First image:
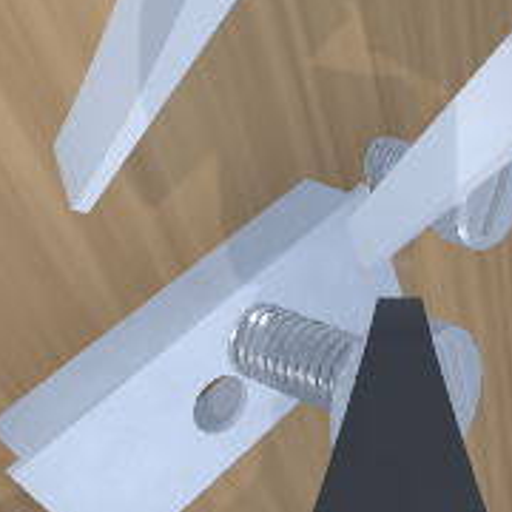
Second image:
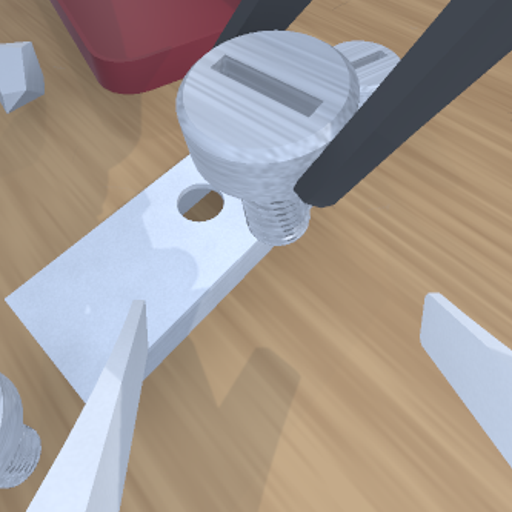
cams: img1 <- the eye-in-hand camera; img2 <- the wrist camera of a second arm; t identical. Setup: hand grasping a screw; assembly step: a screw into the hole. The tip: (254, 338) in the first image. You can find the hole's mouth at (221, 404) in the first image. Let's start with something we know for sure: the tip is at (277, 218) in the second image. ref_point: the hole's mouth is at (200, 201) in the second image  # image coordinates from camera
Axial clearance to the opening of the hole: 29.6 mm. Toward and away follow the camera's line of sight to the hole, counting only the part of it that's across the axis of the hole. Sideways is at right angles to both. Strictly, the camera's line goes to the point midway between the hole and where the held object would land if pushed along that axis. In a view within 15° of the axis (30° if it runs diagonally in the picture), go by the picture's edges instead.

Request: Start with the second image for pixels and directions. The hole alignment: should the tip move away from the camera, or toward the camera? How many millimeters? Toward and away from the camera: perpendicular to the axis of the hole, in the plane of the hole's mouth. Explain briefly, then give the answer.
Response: The second image: tip at (277, 218), hole at (200, 201)
The first image: tip at (254, 338), hole at (221, 404)
Let g be the gap along the axis, d the offset away from the second image's camera, and s the offset to the right in the second image
s ≈ 22.3 mm
In the second image it looks -6.5 mm out along the axis: 0.6 g + 0.8 d - 0.1 s = -6.5
In the first image it looks -14.8 mm across the axis (down is positive): 0.9 d + 0.44 s = -14.8
Solving: g = 29.3 mm, d = -27.3 mm
Answer: 27.3 mm away
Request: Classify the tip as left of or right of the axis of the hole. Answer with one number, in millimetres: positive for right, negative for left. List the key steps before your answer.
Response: Tip at (277, 218), hole at (200, 201)
Gap along the axis ≈ 29.6 mm
Pushed straight in, it lands at (271, 273)
Its miss has a component of 68.7 px right
Scale that way ≈ 3.08 px/mm
Offset = 68.7 / 3.08 = 22.3 mm
Answer: 22.3
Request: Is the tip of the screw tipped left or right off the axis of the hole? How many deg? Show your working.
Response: Tip at (277, 218)
30 mm back along its center line: (269, 142)
If it were straight, that would be at (288, 132)
The difference has a component of 19.5 px left
At about 5.18 px/mm, that's 19.5 / 5.18 = 3.8 mm
Its tail end leans asin(3.8 / 30) = 7° that way, so its tip points right
Answer: 7° right
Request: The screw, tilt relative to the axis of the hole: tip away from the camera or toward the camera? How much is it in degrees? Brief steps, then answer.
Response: If it were straight, the screw would be seen about 34° from end-on
It's seen about 29° from end-on
Its tail end leans 34 - 29 = 5° toward the camera, so its tip points away from the camera
Answer: 5° away
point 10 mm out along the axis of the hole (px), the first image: (244, 421)
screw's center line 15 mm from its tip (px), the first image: (310, 360)
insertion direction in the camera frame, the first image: [-0.72, -0.40, 0.57]
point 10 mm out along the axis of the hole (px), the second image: (198, 183)
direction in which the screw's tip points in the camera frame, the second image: [0.18, 0.55, 0.81]
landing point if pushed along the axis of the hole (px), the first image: (175, 292)
